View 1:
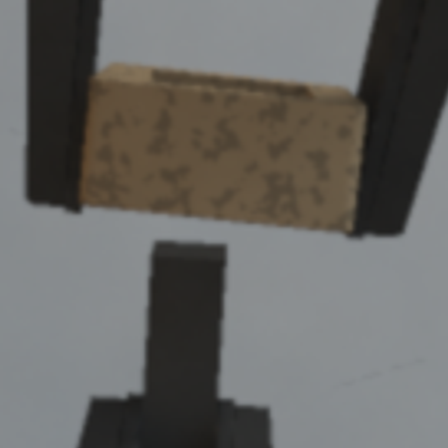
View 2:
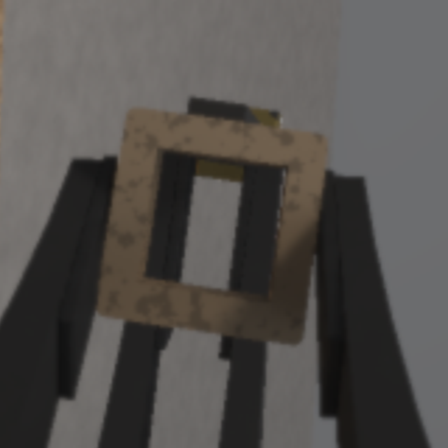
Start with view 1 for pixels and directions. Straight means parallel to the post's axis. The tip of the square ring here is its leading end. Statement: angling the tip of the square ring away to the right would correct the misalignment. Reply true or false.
true
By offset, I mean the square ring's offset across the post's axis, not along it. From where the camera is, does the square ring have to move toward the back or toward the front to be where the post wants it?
back
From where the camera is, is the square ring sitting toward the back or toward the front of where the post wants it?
front
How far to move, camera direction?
13 mm away from the camera.
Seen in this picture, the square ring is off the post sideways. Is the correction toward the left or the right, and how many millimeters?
Toward the left, 3 mm
